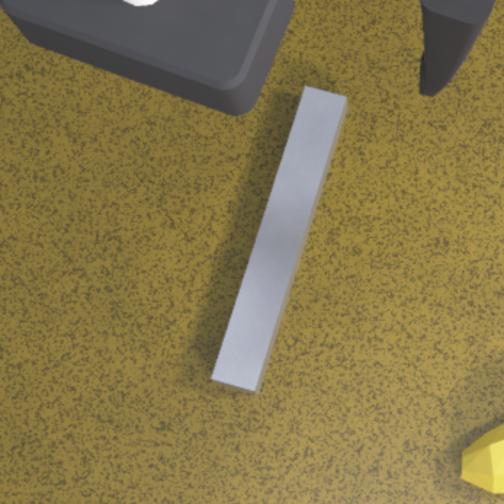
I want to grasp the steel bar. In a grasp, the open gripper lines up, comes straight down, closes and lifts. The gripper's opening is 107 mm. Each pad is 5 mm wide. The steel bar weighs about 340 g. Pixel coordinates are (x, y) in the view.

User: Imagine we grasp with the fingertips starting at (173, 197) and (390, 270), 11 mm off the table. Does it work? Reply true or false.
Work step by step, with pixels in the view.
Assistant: Way in: clear.
The fingers overlap it by 4 mm from their tips.
Width at the pads: 19 mm
Once gripped, the pads press on it head-on.
Weight: about 340 g
Center of mass: (282, 238), 1 mm horizontally from the middle of where it's gripped
The pads can hold that.
Answer: true
